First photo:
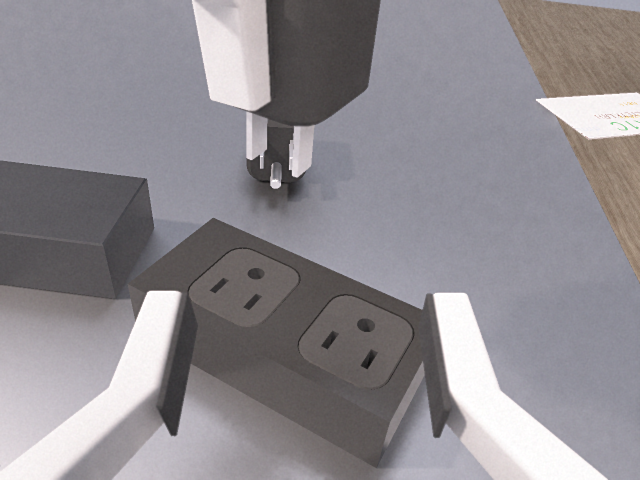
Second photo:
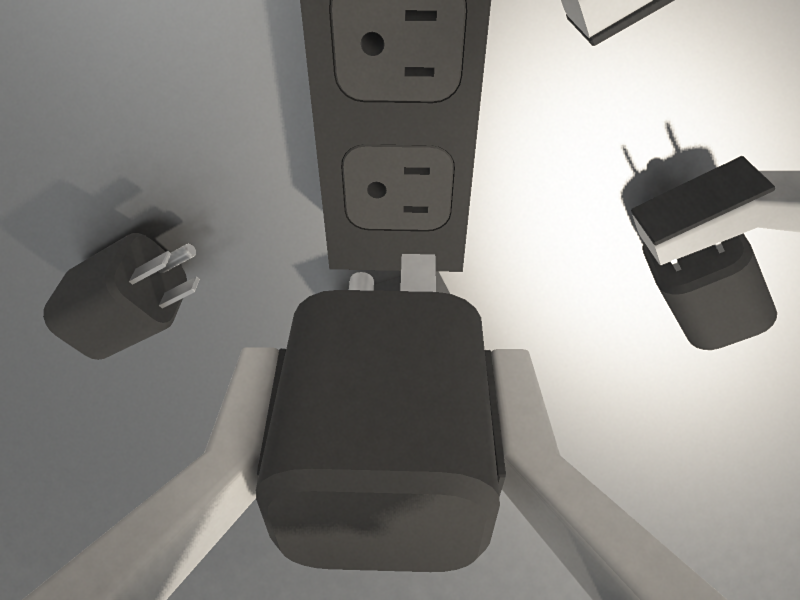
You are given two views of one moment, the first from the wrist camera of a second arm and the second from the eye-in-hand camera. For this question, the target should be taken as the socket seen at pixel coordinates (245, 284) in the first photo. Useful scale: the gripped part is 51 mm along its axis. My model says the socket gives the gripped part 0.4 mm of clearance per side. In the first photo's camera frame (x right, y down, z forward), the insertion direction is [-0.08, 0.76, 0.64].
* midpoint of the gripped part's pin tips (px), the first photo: (290, 154)
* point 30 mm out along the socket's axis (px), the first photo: (244, 207)
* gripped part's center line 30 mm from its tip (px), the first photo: (296, 29)
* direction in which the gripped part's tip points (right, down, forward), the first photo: [-0.08, 0.76, 0.64]
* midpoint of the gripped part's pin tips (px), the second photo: (391, 280)
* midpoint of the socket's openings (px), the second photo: (397, 190)
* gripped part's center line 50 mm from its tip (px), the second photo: (378, 527)
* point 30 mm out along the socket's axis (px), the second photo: (394, 260)
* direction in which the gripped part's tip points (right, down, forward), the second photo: [0.03, -0.70, 0.71]
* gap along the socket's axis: 52.2 mm
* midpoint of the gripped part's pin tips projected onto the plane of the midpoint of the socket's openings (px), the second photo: (399, 144)
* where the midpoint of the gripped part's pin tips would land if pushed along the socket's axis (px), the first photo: (282, 302)
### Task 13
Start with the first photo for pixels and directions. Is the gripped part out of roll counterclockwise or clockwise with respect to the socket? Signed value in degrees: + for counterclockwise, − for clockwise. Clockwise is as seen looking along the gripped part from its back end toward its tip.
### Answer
0
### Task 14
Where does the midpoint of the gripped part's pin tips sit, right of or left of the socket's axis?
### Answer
right
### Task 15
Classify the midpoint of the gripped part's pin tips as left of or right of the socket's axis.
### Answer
right
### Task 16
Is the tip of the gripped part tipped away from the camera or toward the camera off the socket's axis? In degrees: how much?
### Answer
0 degrees
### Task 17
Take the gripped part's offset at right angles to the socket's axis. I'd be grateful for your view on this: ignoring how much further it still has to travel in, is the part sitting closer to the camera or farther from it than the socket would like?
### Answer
closer
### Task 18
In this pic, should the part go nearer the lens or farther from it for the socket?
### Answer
Farther
